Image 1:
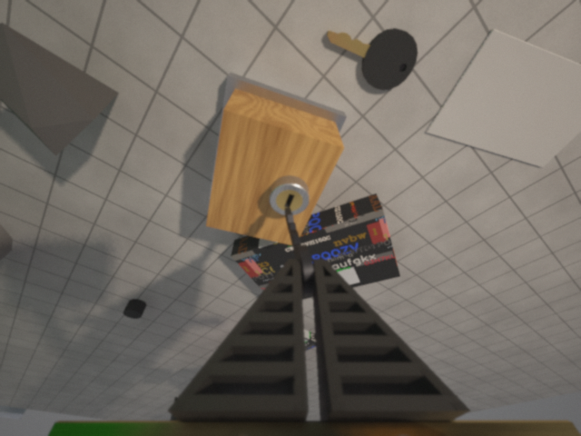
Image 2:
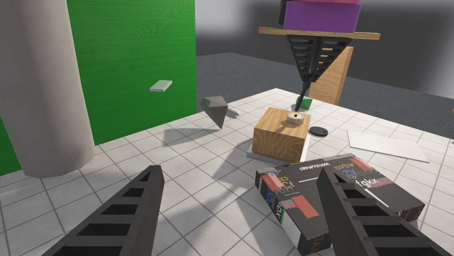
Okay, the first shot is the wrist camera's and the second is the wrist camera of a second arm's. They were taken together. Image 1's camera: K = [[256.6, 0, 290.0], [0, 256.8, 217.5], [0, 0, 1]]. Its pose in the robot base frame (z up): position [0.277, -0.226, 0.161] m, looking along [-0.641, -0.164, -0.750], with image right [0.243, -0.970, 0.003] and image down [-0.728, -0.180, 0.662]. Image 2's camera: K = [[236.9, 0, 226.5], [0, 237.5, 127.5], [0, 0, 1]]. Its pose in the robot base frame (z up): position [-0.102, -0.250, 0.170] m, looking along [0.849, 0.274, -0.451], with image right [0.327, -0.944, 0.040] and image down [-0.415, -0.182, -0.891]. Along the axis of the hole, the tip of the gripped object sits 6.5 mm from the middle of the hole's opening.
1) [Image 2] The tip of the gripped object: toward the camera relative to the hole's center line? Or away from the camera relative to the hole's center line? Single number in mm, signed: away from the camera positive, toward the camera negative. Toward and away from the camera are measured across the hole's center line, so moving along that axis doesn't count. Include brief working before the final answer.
Image 2: leading end at (295, 111), hole at (295, 115)
Image 1: leading end at (287, 209), hole at (289, 200)
Let g be the gap along the axis, d the offset away from image 2's camera, and s the offset to the right in image 2
s ≈ -1.0 mm
In image 2 it looks 5.7 mm out along the axis: 0.93 g + 0.38 d = 5.7
In image 1 it looks 4.4 mm out along the axis: 0.61 g - 0.77 d + 0.18 s = 4.4
Solving: g = 6.5 mm, d = -0.8 mm
Final answer: -0.8

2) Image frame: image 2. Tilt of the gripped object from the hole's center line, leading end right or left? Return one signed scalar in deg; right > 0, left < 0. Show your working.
Leading end at (295, 111)
30 mm back along its center line: (304, 89)
If it were straight, that would be at (299, 88)
The difference has a component of 4.5 px right
At about 0.85 px/mm, that's 4.5 / 0.85 = 5.3 mm
Its tail end leans asin(5.3 / 30) = 10° that way, so its leading end points left
Final answer: -10

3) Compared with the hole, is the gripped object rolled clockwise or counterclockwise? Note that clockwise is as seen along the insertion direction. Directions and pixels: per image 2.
counterclockwise
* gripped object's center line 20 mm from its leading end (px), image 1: (294, 236)
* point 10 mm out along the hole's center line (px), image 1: (289, 212)
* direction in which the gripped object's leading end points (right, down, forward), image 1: [-0.18, -0.65, 0.73]
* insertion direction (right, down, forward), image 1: [0.00, -0.66, 0.75]
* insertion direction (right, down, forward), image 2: [-0.04, 0.89, 0.45]
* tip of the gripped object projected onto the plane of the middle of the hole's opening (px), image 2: (294, 115)
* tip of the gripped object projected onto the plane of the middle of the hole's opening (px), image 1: (287, 201)
